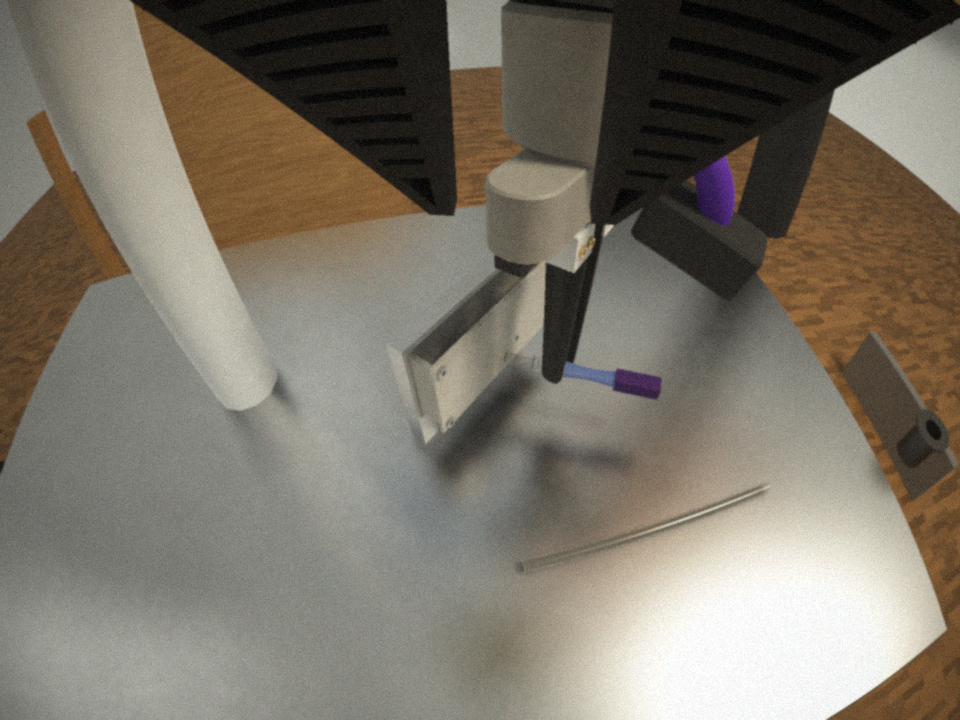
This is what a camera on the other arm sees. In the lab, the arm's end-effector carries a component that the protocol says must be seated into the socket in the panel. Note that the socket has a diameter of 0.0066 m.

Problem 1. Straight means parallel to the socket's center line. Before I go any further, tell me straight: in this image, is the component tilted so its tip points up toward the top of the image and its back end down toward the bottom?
No
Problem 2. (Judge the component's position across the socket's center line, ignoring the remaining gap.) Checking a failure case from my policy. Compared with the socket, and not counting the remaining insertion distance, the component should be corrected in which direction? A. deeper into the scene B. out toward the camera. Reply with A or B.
A
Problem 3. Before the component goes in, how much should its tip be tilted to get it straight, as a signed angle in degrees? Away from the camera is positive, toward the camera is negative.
+13°
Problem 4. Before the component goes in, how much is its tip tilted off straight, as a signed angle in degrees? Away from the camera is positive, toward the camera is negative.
-13°
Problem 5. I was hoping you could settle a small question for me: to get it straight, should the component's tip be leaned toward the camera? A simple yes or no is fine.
No
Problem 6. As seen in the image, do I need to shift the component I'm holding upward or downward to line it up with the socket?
upward
